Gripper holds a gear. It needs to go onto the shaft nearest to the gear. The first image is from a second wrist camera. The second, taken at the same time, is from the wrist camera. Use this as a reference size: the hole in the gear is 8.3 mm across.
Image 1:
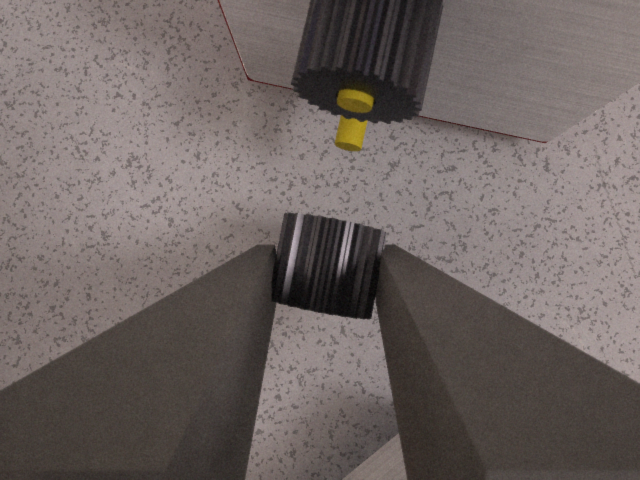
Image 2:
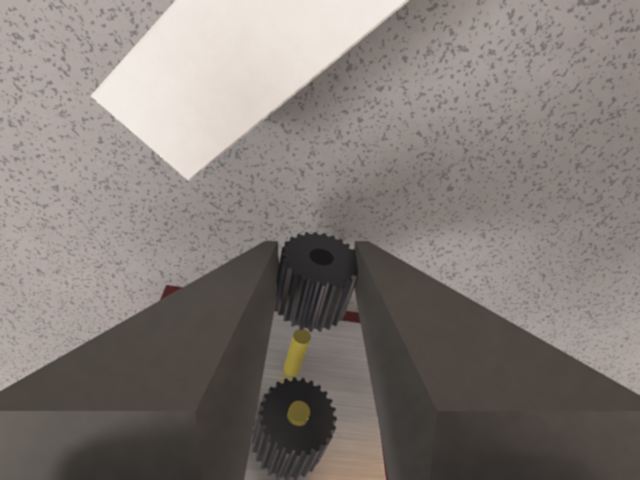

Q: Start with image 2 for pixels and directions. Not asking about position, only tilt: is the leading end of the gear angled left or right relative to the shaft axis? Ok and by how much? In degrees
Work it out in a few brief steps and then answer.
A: Leading end at [309, 302]
20 mm back along its center line: [320, 261]
If it were straight, that would be at [322, 262]
The difference has a component of 2.1 px left
At about 3.02 px/mm, that's 2.1 / 3.02 = 0.7 mm
Its back end leans asin(0.7 / 20) = 2° that way, so its leading end points right
=> 2° right
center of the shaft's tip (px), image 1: [347, 146]
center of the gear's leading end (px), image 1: [335, 223]
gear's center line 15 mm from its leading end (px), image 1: [324, 281]
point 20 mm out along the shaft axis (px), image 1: [331, 221]
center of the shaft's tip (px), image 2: [302, 336]
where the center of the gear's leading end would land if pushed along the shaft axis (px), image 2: [299, 335]
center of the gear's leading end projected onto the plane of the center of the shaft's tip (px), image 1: [352, 147]
